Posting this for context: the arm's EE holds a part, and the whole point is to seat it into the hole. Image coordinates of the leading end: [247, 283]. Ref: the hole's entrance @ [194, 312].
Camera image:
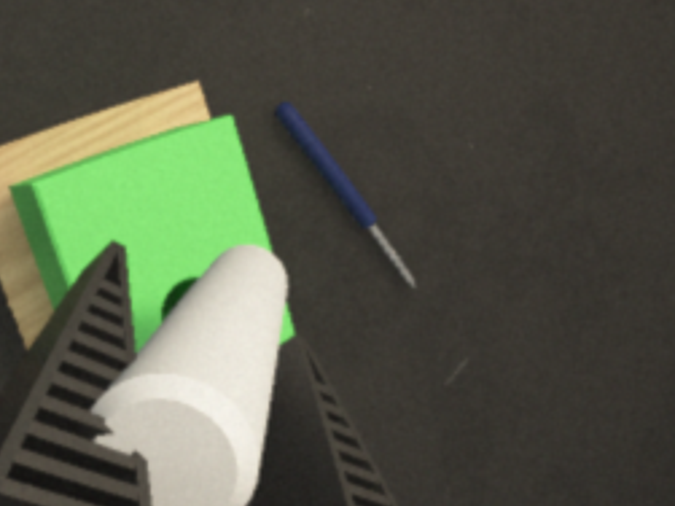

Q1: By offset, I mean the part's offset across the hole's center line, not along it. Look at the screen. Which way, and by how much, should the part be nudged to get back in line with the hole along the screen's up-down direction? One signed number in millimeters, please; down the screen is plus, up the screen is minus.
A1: +11.5 mm
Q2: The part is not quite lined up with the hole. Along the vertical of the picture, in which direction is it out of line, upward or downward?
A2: Upward
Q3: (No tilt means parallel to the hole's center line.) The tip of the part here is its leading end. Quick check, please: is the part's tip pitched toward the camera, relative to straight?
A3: No
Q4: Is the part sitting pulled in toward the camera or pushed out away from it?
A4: Pulled in toward the camera, 3.5 mm.
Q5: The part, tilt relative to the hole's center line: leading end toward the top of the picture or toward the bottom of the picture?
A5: Up
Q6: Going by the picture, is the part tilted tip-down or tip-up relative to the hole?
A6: tip-up
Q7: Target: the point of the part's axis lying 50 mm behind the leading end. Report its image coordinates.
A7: [223, 336]
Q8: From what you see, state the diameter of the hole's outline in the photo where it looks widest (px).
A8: 70 px
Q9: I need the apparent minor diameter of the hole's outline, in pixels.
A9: 63 px
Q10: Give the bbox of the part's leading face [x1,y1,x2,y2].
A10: [215, 251, 278, 314]
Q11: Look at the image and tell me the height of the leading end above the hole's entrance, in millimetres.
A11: 30.4 mm
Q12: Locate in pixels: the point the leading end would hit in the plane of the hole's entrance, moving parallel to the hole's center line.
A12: [196, 270]
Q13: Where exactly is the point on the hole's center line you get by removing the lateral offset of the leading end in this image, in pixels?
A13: [244, 332]
